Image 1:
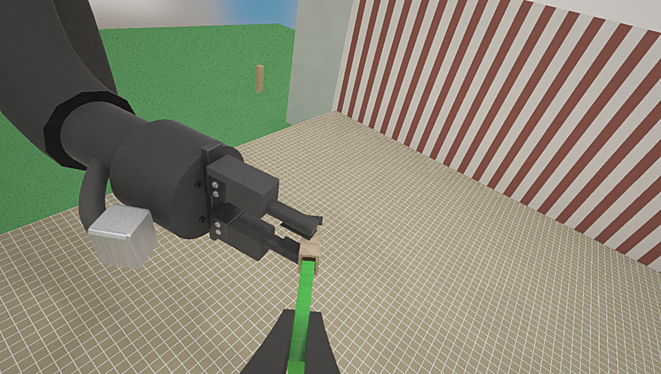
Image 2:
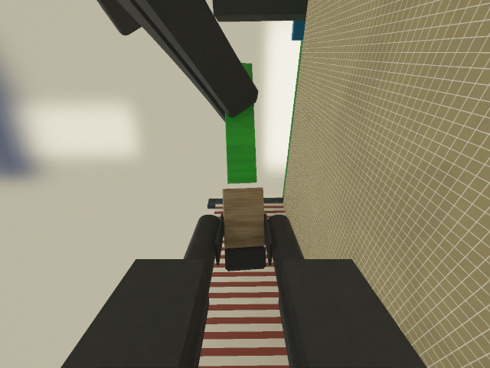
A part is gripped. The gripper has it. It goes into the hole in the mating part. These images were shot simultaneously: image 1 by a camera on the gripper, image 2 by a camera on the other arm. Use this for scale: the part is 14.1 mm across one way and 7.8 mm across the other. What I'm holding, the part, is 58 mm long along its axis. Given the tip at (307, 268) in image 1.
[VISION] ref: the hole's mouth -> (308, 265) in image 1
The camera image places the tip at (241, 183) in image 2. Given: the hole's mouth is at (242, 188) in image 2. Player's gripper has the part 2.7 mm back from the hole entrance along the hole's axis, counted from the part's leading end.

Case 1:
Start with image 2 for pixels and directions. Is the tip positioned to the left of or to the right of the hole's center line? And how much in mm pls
0.0 mm
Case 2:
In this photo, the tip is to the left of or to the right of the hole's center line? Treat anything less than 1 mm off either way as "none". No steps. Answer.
none
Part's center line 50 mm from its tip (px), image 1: (298, 350)
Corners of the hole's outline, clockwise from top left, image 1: (301, 256), (316, 257), (314, 273), (300, 272)
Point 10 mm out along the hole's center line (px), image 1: (306, 278)
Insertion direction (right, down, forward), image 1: [0.04, -0.59, 0.81]
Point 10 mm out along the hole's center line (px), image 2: (241, 168)
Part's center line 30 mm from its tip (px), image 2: (239, 122)
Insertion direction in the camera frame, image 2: [0.04, 1.00, -0.03]
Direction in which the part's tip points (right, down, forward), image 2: [0.04, 1.00, -0.03]
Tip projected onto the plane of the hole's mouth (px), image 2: (242, 188)
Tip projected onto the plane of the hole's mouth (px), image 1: (308, 265)
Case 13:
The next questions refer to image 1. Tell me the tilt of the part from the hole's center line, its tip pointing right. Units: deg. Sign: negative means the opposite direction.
0
